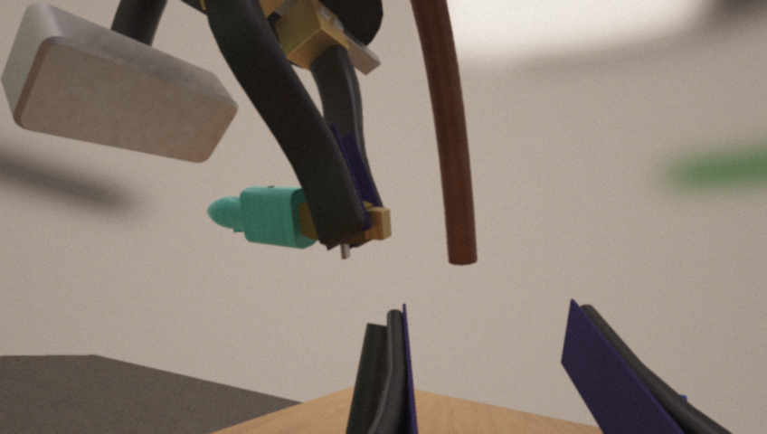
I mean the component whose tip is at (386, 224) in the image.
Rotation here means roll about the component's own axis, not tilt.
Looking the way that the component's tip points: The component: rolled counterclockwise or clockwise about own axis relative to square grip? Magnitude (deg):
clockwise, 17°
